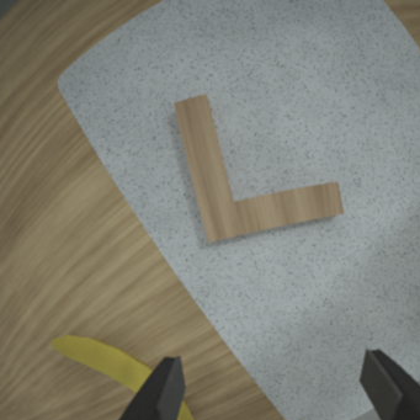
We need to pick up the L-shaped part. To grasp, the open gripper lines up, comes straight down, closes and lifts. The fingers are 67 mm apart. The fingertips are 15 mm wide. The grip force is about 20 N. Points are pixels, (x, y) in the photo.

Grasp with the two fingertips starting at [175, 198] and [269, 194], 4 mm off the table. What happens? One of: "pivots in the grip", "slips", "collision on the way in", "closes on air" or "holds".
collision on the way in
